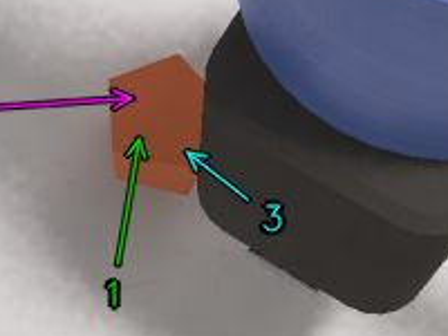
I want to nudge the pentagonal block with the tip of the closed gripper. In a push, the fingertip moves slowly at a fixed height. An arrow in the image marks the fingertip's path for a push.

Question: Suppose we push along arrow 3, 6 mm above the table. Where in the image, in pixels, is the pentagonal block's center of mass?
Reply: (163, 126)

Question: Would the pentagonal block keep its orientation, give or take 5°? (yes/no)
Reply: yes
